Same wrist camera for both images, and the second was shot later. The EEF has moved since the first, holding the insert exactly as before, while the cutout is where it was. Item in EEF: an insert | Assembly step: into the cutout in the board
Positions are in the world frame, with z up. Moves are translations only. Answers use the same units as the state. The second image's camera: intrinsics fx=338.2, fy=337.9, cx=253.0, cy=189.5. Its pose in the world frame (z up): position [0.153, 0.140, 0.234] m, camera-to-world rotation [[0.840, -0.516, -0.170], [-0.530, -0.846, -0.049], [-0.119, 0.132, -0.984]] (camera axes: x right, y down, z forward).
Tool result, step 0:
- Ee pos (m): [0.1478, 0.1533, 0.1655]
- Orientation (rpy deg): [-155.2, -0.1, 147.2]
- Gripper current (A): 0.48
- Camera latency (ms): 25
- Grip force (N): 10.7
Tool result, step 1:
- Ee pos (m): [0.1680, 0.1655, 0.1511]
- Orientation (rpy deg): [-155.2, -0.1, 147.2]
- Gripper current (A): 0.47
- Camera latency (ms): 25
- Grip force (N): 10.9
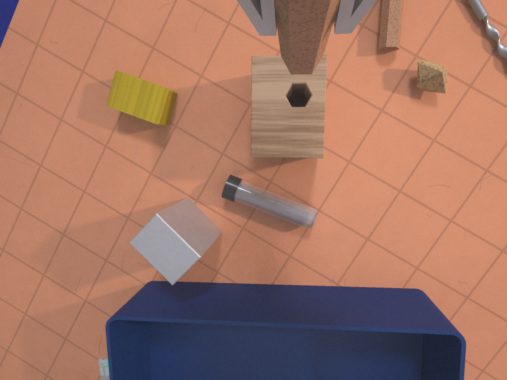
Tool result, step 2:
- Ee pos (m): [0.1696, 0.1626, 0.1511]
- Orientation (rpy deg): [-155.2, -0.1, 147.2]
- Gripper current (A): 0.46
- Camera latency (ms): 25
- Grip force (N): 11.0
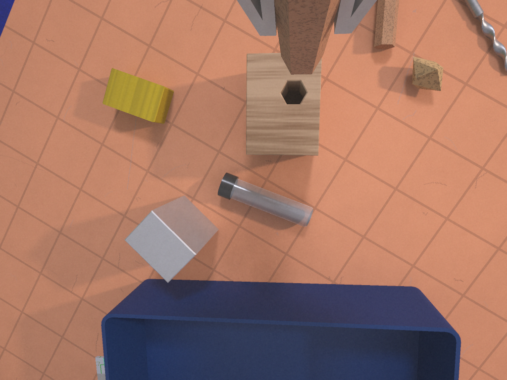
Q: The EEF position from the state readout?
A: [0.1696, 0.1626, 0.1511]

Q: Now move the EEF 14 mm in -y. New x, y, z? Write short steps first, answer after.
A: Now at [0.1696, 0.1626, 0.1511]
Move by [0.0000, -0.0140, 0.0000]
x: 0.1696 + 0.0000 = 0.1696
y: 0.1626 - 0.0140 = 0.1486
z: 0.1511 + 0.0000 = 0.1511
Final answer: [0.1696, 0.1486, 0.1511]

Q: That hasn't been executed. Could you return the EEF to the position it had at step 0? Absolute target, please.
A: [0.1478, 0.1533, 0.1655]
